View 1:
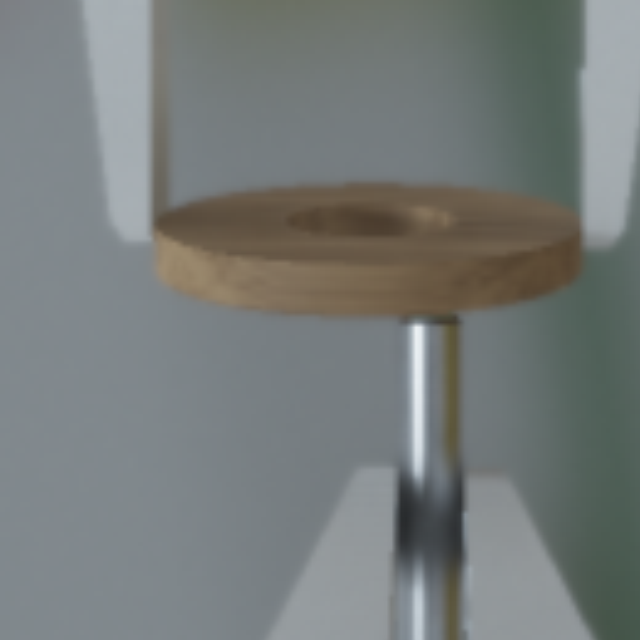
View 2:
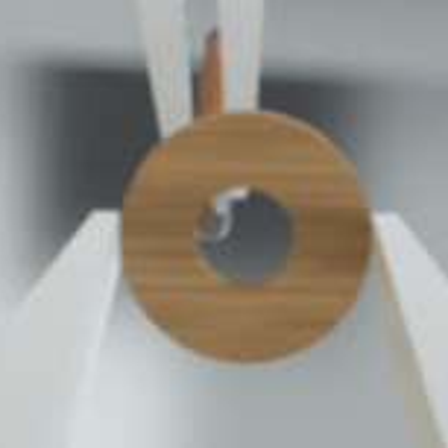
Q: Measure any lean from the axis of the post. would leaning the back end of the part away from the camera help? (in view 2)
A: yes
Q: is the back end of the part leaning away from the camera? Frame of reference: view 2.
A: no
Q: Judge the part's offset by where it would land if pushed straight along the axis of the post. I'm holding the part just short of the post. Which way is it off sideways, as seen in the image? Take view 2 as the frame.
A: Right.
